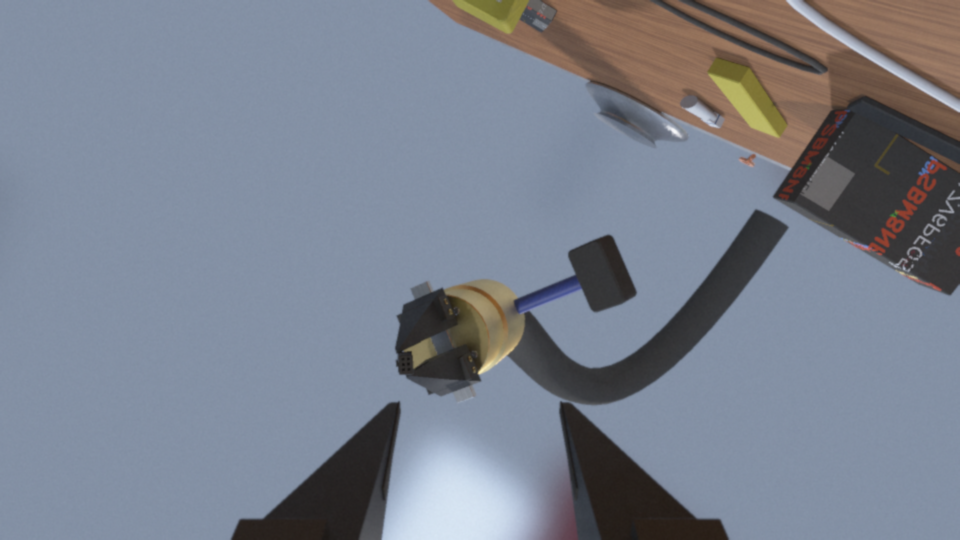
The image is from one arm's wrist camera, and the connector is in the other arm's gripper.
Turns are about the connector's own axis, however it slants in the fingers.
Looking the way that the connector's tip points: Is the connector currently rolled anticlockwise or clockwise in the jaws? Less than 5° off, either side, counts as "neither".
Anticlockwise

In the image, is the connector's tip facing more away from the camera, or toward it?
Toward
